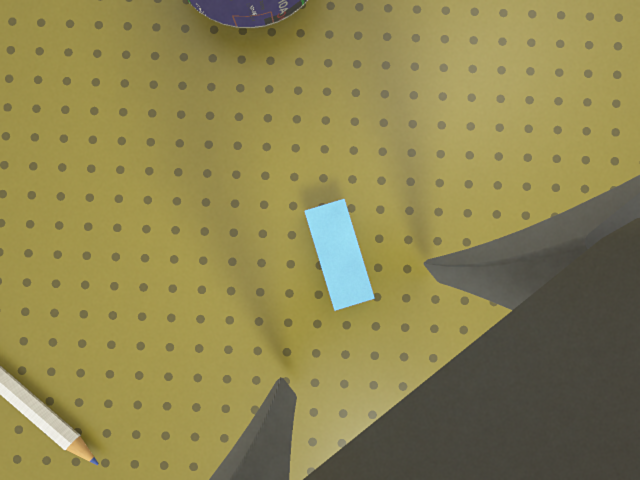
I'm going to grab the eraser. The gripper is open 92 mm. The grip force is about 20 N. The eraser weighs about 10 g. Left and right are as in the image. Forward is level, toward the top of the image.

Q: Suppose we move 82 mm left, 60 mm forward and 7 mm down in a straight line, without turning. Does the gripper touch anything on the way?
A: Yes
